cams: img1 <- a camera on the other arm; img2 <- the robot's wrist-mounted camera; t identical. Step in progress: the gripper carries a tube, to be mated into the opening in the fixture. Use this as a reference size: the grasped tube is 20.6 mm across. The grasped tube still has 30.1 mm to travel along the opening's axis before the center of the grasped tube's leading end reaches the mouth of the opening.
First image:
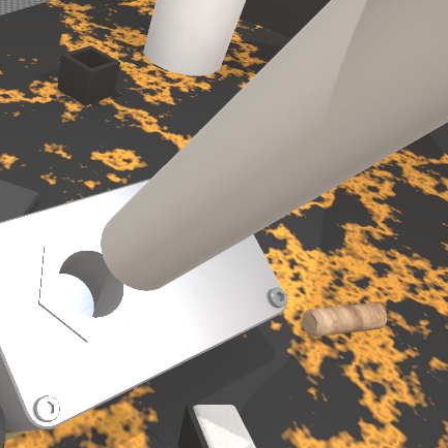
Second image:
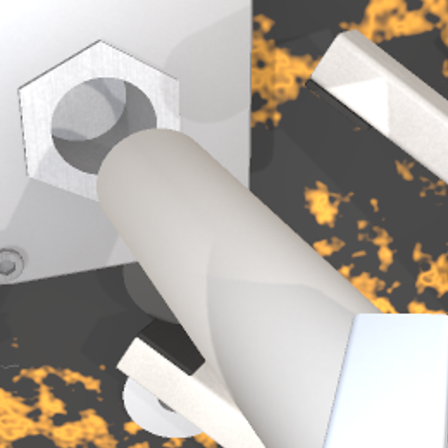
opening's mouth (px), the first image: (91, 283)
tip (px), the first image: (139, 250)
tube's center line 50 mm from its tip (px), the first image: (303, 125)
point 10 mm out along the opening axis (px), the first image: (106, 272)
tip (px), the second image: (156, 182)
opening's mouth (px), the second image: (105, 127)
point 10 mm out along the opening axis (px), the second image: (119, 142)
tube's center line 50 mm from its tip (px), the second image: (268, 311)
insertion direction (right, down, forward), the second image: [-0.57, -0.39, 0.72]
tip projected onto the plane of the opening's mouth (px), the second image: (110, 131)
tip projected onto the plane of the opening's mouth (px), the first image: (90, 286)

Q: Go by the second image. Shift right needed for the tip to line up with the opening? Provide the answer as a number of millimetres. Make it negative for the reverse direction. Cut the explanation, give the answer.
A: -0.7

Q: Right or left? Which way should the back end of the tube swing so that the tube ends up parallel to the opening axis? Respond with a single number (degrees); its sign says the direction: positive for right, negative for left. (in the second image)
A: 1

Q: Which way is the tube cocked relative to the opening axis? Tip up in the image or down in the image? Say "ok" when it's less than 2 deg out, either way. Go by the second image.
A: ok

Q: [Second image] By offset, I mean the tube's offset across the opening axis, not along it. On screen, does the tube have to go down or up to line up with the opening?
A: Up
